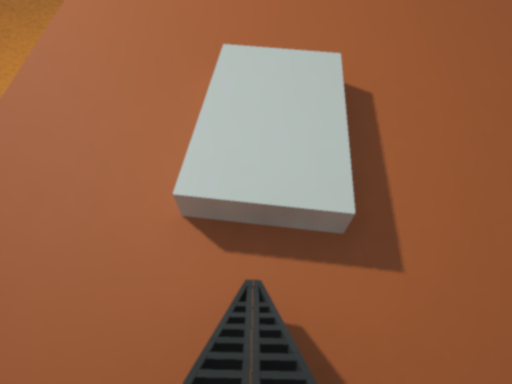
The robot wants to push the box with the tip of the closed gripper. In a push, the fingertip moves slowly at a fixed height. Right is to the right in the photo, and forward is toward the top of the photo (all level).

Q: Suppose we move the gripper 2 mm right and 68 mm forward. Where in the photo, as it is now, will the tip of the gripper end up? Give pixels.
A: [256, 172]

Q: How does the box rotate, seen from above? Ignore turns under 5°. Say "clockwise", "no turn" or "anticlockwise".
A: no turn
